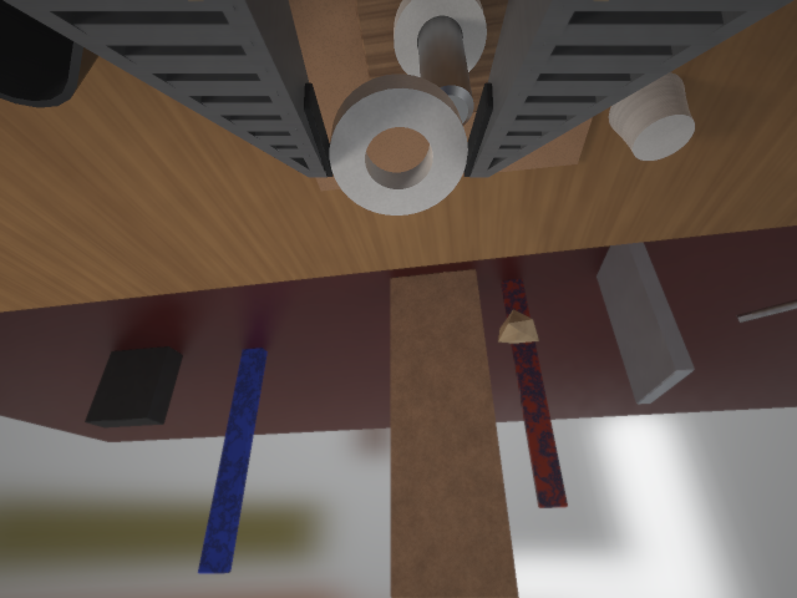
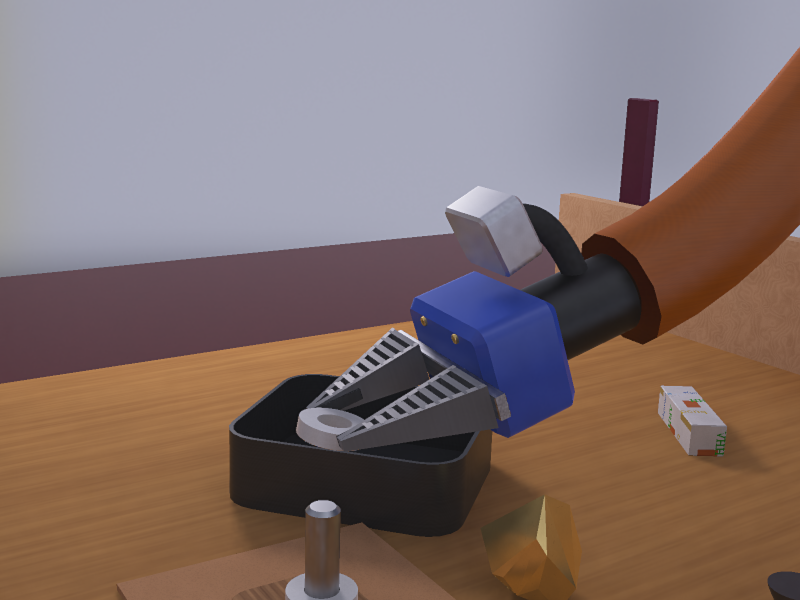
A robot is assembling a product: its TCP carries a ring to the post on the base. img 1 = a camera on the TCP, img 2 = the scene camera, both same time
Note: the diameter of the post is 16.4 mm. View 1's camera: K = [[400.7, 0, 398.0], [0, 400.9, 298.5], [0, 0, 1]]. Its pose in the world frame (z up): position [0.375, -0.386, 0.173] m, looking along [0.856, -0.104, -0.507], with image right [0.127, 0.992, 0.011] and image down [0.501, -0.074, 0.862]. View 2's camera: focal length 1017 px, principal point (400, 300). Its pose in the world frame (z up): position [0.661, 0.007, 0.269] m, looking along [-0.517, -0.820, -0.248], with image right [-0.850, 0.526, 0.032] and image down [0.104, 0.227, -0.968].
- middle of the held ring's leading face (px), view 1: (397, 143)
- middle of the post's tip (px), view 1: (448, 113)
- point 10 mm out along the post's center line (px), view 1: (450, 134)
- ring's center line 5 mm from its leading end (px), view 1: (398, 153)
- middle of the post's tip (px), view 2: (323, 506)
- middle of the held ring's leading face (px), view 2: (331, 436)
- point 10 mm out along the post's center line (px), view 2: (323, 486)
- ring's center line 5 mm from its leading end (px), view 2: (333, 427)
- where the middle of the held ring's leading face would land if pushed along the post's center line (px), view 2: (330, 488)
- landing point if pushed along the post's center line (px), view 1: (396, 83)
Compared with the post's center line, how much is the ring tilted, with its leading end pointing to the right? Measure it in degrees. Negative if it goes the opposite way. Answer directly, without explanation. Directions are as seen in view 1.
-4
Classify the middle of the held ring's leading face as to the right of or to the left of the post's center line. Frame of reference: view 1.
left
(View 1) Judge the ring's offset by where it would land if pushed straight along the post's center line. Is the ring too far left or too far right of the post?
left
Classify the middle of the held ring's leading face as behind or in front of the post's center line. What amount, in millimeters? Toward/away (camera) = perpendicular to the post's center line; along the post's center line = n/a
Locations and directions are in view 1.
in front, 11.9 mm
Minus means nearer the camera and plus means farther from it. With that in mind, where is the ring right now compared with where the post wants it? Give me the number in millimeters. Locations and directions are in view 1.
-11.9 mm
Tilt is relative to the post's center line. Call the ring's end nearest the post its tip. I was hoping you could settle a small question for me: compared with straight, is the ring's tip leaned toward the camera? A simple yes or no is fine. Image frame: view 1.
No
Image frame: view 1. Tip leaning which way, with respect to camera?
Away from the camera.
